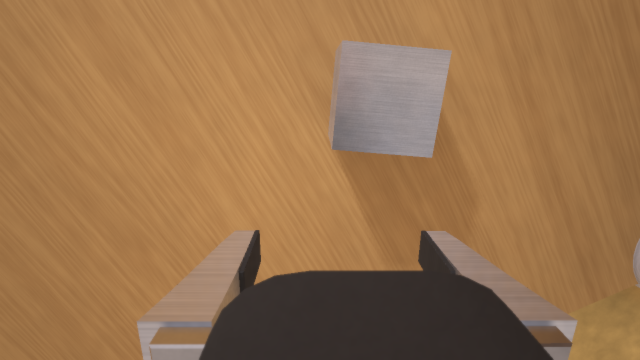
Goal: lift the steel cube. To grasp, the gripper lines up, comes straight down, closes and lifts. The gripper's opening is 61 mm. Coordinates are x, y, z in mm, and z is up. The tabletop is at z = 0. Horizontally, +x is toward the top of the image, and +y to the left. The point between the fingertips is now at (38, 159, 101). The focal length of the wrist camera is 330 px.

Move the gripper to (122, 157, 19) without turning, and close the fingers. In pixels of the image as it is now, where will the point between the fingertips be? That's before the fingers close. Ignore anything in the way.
(336, 35)

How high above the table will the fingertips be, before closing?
19 mm

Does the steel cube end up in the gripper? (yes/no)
no
